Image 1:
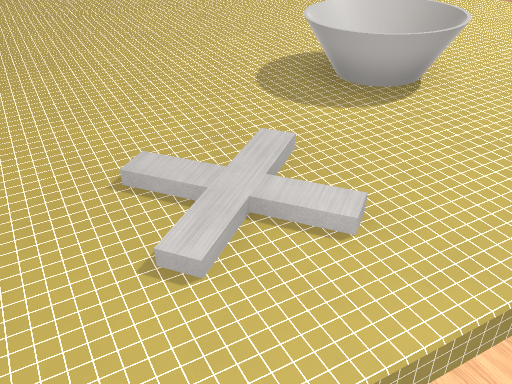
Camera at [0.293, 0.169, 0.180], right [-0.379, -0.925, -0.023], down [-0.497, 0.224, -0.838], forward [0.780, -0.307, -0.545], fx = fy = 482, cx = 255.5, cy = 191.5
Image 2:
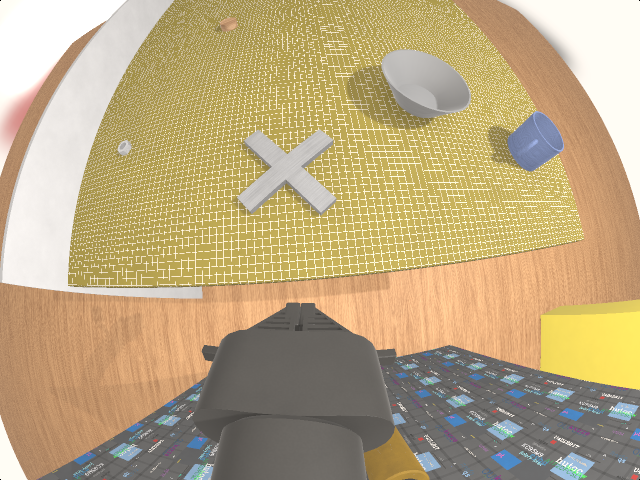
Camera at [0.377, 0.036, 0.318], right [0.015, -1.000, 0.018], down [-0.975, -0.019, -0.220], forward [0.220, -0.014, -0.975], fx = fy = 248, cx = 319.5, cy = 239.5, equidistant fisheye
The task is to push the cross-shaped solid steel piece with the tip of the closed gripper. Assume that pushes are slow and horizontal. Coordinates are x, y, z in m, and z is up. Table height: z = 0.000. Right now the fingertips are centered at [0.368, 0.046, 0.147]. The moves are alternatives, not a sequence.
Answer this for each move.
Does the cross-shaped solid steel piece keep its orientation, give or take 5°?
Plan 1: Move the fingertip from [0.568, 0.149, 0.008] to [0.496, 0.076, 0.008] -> No
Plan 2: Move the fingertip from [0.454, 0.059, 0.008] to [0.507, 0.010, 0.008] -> No
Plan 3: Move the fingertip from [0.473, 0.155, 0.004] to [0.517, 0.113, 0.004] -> Yes
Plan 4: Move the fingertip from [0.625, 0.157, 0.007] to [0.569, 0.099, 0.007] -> Yes
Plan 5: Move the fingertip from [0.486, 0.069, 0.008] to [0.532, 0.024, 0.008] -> No
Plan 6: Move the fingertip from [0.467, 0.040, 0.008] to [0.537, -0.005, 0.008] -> No
